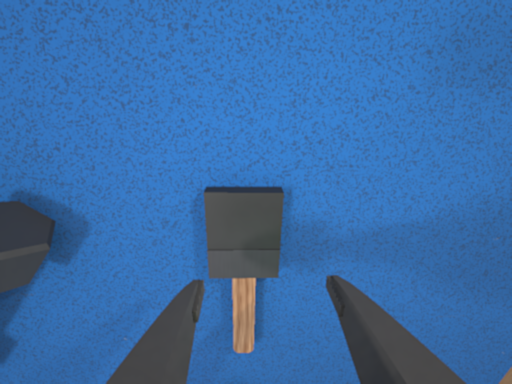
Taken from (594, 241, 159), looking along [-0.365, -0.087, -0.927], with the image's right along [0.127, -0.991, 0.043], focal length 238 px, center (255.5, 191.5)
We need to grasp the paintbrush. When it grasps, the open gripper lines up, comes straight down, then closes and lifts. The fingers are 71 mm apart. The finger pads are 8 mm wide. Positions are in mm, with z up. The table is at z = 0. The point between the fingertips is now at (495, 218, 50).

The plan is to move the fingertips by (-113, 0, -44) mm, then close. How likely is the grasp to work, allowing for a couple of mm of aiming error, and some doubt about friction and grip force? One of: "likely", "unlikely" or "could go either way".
likely

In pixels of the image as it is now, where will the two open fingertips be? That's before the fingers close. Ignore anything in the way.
(206, 345) and (283, 342)

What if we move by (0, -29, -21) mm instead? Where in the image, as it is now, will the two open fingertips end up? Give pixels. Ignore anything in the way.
(253, 264) and (357, 261)

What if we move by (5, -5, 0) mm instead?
(214, 278) and (336, 274)
